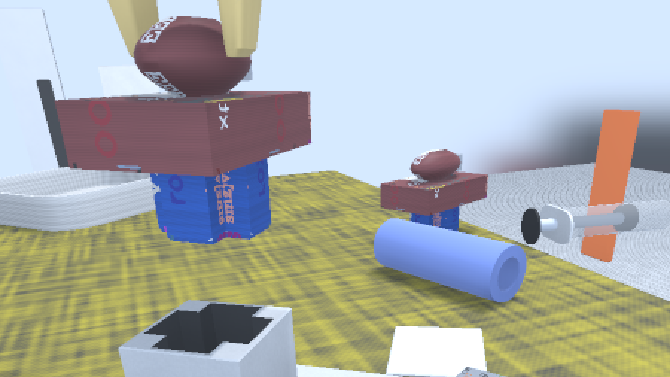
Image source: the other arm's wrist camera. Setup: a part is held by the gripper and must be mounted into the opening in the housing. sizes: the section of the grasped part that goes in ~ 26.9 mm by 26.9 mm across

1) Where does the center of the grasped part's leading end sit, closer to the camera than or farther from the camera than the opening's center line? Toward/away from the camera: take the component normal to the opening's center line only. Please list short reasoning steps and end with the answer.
Tip at (216, 229), opening at (210, 325)
Gap along the axis ≈ 22.9 mm
Pushed straight in, it lands at (227, 308)
Its miss has a component of 14.9 px farther from the camera
Scale that way ≈ 1.34 px/mm
Offset = 14.9 / 1.34 = 11.1 mm
Answer: farther

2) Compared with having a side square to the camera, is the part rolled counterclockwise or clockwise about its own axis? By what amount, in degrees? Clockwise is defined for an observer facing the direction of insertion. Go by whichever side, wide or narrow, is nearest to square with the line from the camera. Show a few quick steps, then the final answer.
Across its tip, its midline runs from (175, 226) to (259, 233)
Square to the camera, that would run from (167, 232) to (263, 227)
So it's rolled about 30° clockwise
Answer: clockwise, 30 degrees

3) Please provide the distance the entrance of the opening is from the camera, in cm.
15.3 cm
